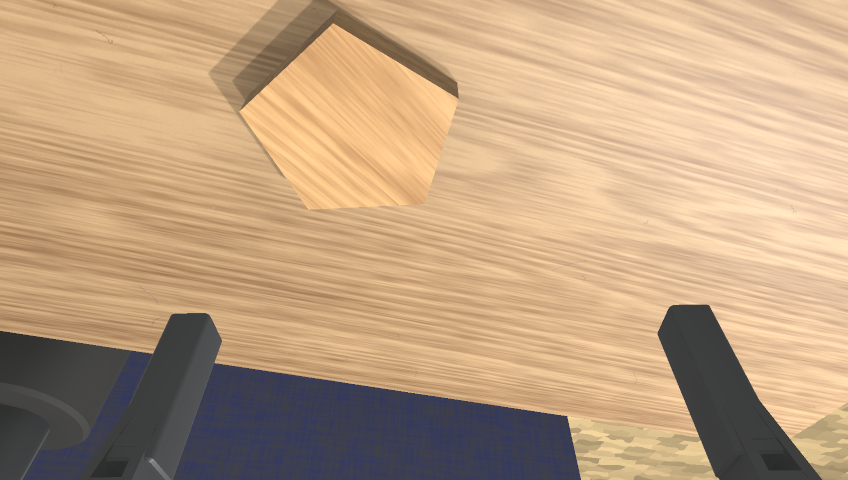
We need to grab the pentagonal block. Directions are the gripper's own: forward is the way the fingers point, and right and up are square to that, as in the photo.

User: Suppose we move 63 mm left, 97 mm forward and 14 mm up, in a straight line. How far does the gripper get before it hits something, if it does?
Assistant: All the way
